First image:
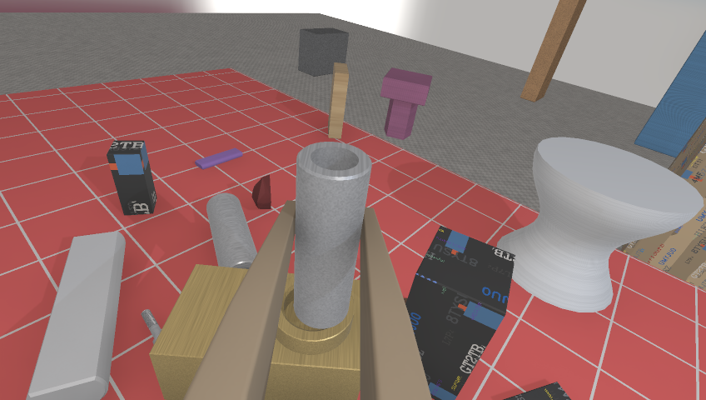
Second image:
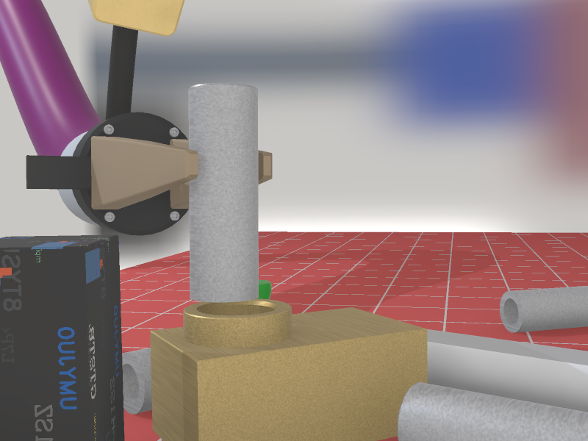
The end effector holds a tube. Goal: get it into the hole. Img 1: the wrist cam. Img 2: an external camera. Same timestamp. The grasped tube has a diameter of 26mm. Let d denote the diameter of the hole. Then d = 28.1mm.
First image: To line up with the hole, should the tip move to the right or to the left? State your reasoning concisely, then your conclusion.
Tip at (321, 304), hole at (313, 303)
Gap along the axis ≈ 3.8 mm
Pushed straight in, it lands at (320, 309)
Its miss has a component of 8.3 px to the right
Scale that way ≈ 2.08 px/mm
Offset = 8.3 / 2.08 = 4.0 mm
Answer: Left
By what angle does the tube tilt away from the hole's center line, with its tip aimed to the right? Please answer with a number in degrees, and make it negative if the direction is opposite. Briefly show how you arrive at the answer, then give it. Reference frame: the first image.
Tip at (321, 304)
50 mm back along its center line: (328, 223)
If it were straight, that would be at (332, 221)
The difference has a component of 3.0 px to the left
At about 2.55 px/mm, that's 3.0 / 2.55 = 1.2 mm
Its top leans asin(1.2 / 50) = 1° that way, so its tip points to the right
Answer: 1
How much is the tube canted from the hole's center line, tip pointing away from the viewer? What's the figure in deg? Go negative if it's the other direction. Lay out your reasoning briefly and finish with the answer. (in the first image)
If it were straight, the tube would be seen about 39° from end-on
It's seen about 38° from end-on
Its top leans 39 - 38 = 1° toward the viewer, so its tip points away from the viewer
Answer: 1
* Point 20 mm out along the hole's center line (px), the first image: (316, 274)
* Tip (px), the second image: (224, 297)
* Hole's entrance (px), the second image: (237, 307)
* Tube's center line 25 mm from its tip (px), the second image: (224, 231)
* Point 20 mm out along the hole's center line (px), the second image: (236, 254)
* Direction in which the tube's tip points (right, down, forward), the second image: [0.00, 1.00, 0.03]
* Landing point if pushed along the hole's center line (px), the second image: (224, 307)
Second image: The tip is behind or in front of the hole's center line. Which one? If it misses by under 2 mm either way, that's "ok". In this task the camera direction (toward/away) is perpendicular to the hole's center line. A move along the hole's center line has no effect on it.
ok
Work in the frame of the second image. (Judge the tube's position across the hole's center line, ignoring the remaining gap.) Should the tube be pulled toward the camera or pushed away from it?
pulled
